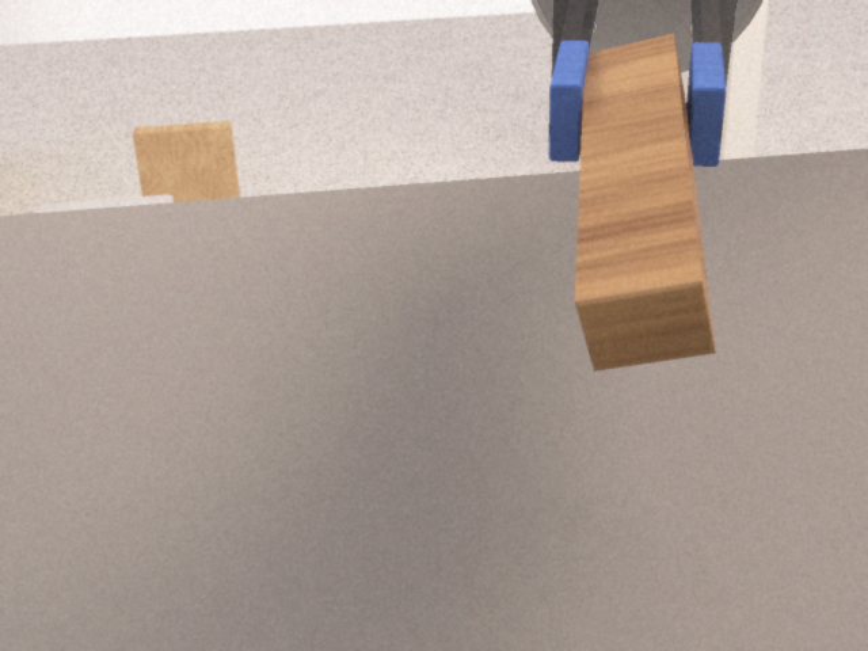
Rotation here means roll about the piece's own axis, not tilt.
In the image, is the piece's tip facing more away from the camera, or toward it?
toward
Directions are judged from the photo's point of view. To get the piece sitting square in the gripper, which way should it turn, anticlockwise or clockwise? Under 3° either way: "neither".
clockwise
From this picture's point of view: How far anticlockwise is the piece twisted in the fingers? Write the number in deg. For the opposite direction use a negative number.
14
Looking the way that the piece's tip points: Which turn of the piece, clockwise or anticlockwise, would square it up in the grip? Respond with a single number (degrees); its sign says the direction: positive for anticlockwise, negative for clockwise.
14
